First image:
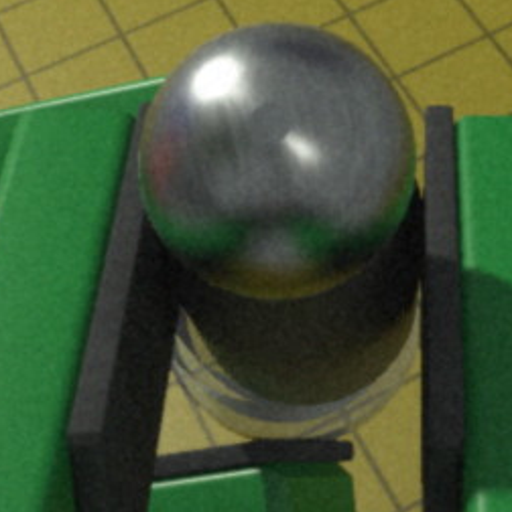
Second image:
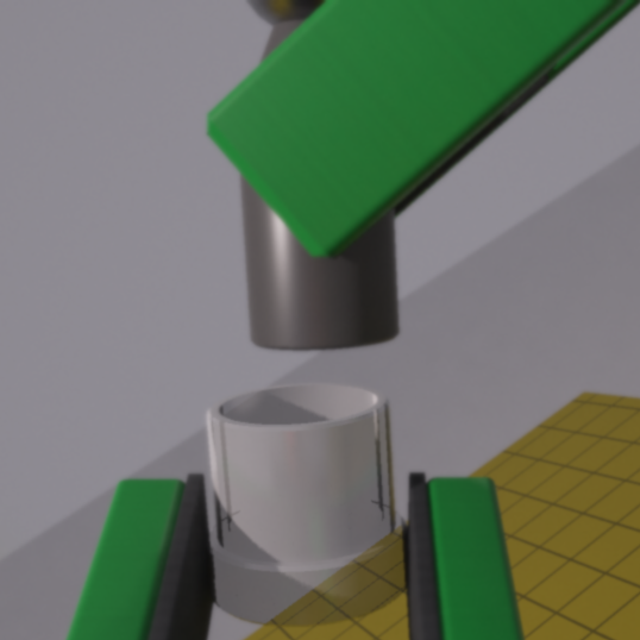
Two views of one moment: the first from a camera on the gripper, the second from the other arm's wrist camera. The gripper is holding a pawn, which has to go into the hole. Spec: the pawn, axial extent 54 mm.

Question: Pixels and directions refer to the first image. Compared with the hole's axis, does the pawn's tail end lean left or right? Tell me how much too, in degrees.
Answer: right, 3 degrees

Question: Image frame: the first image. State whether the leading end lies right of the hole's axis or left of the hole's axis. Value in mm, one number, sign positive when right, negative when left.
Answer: 3.9

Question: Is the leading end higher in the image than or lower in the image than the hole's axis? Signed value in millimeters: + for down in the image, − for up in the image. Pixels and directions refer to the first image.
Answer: 3.3

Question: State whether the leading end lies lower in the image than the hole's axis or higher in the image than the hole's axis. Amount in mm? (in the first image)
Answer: lower, 3.3 mm
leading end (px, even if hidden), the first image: (306, 293)
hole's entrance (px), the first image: (271, 271)
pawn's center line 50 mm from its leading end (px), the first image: (274, 141)
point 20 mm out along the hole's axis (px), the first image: (245, 222)
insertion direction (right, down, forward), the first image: [0.00, 0.36, 0.93]
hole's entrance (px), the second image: (298, 403)
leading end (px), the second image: (325, 339)
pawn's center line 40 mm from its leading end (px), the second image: (307, 10)
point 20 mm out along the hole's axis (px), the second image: (287, 242)
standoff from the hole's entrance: 7.2 mm
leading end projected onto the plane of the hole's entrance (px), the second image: (328, 395)
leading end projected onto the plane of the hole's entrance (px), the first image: (313, 307)

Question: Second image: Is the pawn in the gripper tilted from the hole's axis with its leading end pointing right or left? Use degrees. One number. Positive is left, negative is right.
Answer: 1
